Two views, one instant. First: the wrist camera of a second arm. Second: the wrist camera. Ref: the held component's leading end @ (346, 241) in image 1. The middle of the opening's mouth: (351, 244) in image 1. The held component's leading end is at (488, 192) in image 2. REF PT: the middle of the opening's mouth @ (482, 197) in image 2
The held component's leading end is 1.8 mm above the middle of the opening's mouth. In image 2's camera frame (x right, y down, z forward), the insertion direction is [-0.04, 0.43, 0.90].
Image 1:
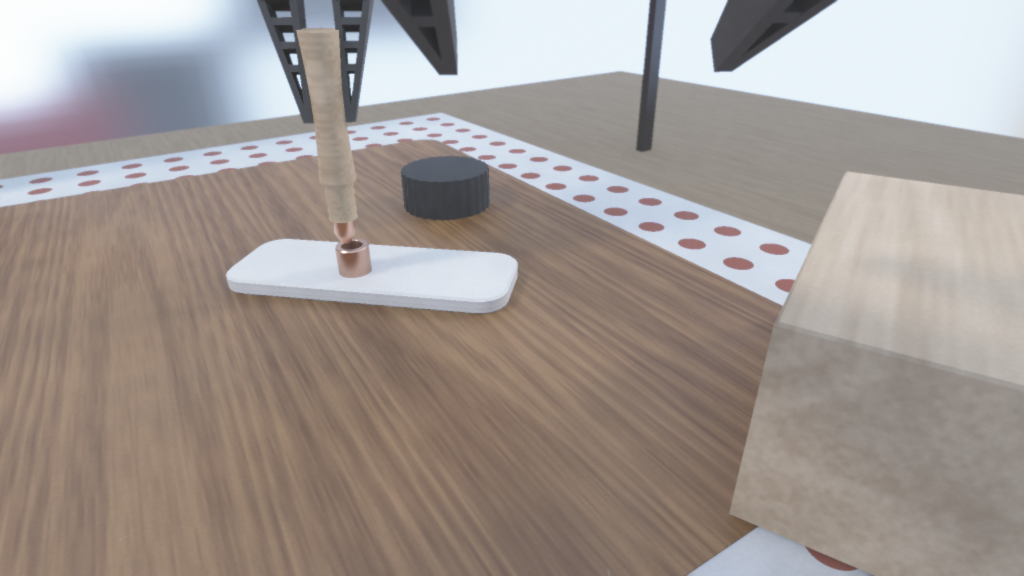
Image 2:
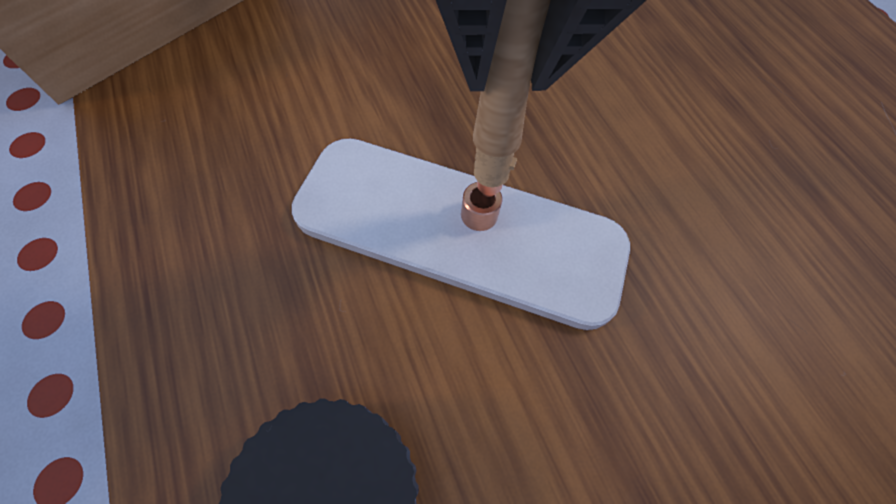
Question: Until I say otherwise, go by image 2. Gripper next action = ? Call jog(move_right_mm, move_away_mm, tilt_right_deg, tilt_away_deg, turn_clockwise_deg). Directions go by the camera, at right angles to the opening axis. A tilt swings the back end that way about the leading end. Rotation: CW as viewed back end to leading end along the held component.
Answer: jog(-1.3, -0.9, 2, -2, 0)
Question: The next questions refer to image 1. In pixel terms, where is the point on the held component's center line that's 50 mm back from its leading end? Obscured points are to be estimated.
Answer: (326, 95)
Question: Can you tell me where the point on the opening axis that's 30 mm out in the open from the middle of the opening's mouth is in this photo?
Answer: (338, 161)
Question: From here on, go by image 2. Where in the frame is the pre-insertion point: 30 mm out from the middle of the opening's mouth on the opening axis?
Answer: (496, 127)
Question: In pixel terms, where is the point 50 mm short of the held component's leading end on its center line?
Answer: (512, 39)
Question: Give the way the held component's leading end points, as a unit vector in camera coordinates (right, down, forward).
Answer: [-0.01, 0.46, 0.89]
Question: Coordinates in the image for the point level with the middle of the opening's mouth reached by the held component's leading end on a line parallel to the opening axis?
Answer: (487, 195)
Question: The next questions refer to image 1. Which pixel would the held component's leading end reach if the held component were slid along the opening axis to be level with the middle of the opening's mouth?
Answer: (347, 246)
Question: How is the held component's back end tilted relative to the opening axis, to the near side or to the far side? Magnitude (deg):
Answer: Near side, 2°
